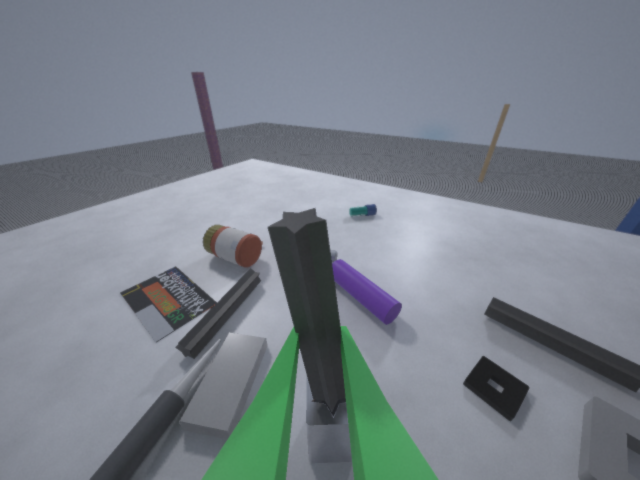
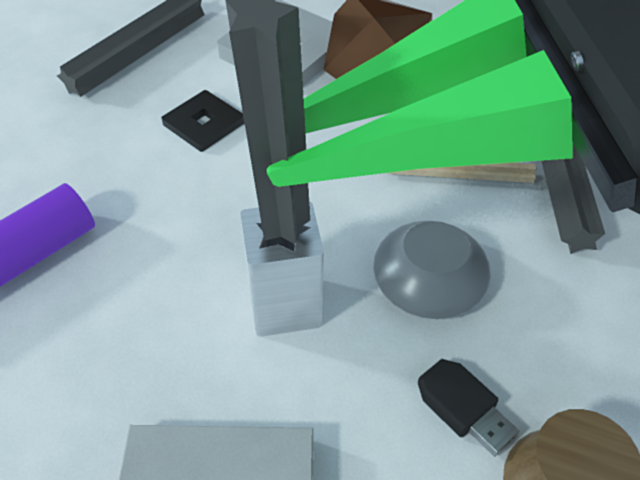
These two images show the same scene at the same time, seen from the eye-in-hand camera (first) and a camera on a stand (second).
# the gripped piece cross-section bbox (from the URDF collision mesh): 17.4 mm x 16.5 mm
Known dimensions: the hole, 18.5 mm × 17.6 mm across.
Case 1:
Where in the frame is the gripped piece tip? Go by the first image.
[331, 391]
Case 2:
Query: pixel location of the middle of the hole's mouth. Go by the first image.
[331, 393]
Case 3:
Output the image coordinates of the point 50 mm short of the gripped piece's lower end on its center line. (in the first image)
[316, 316]
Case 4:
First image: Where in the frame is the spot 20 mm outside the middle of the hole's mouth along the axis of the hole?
[333, 370]
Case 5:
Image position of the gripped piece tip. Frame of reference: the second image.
[283, 224]
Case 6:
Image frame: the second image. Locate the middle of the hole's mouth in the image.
[281, 231]
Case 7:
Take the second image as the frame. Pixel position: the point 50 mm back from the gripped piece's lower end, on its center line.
[272, 128]
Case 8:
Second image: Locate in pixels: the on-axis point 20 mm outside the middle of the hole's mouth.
[279, 192]
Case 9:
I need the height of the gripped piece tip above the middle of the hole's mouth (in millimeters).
4.3 mm
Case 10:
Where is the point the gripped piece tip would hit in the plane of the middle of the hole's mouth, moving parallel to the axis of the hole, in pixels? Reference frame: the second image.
[284, 232]
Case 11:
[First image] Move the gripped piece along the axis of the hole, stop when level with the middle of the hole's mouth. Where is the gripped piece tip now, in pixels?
[331, 396]
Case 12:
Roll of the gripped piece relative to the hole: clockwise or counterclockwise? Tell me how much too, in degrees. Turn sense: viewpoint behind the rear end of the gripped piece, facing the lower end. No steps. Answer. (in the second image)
clockwise, 2 degrees
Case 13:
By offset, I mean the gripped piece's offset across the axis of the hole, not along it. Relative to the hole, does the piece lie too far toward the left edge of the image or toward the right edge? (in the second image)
It lies too far toward the right edge.
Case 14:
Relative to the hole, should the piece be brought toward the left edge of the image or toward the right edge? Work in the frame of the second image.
It should be brought toward the left edge.
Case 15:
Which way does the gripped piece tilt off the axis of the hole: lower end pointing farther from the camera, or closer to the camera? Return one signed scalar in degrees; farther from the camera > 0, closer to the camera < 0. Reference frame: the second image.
8
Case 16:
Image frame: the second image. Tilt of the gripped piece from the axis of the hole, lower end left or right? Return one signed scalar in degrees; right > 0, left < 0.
2
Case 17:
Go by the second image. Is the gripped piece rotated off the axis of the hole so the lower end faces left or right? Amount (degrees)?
right, 2 degrees
